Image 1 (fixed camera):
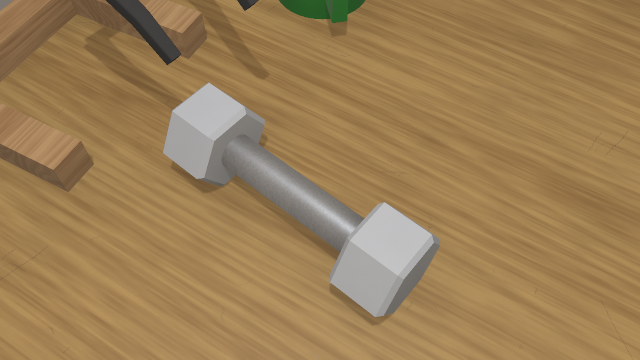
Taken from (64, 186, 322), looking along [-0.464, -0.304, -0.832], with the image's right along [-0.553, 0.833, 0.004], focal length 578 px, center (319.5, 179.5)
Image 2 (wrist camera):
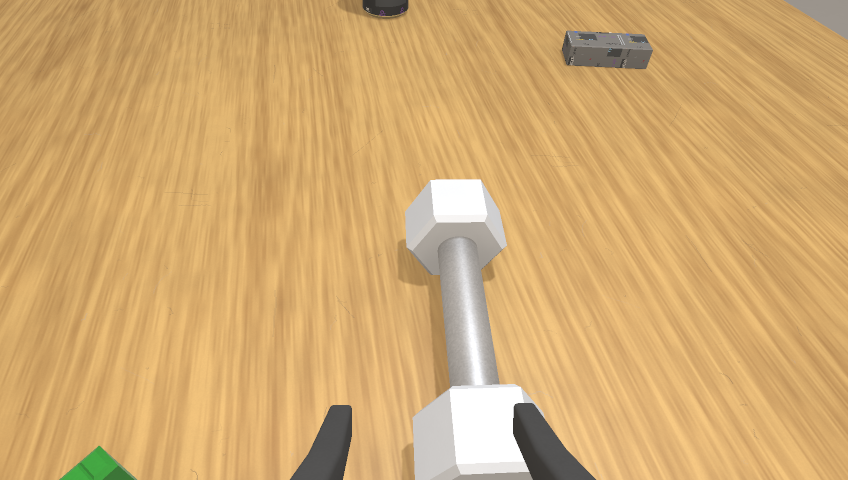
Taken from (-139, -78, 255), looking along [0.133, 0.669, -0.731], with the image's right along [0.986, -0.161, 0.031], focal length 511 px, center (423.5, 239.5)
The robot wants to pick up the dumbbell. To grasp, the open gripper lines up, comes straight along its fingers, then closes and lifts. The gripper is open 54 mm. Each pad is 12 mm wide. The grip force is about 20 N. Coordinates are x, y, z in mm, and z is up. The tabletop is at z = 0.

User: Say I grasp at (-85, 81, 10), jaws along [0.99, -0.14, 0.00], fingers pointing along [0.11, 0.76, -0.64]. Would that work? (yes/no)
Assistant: yes
